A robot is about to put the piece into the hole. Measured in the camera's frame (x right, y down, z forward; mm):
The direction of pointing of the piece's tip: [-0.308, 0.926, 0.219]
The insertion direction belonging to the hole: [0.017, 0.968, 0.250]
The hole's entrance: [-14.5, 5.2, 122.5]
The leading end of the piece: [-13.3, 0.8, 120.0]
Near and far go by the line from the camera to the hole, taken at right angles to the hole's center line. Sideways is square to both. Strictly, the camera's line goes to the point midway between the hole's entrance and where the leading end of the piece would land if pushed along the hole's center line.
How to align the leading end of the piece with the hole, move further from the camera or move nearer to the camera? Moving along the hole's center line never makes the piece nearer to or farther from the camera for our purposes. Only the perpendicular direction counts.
further
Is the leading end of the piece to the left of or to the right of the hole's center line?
right
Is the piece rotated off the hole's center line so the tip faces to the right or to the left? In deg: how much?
19° left
